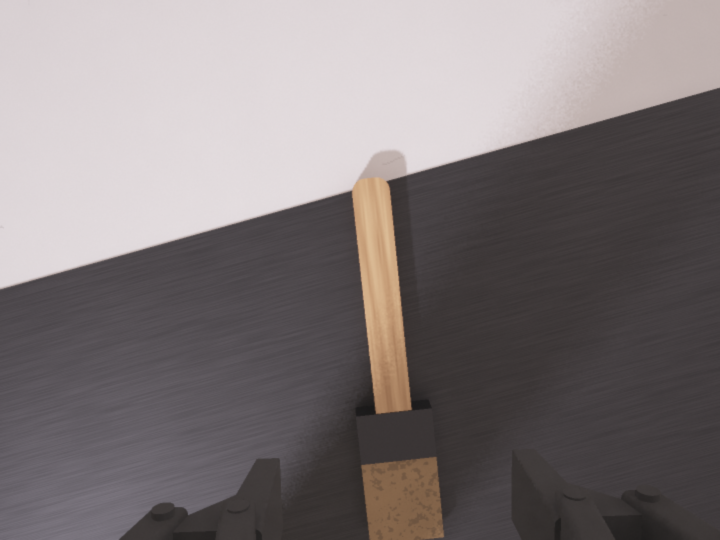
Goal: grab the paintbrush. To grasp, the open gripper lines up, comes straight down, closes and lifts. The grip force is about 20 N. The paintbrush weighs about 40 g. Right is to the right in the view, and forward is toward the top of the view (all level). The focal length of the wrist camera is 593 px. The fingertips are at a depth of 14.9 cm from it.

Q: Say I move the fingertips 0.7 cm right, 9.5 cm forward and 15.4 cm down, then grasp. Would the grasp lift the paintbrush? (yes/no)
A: no
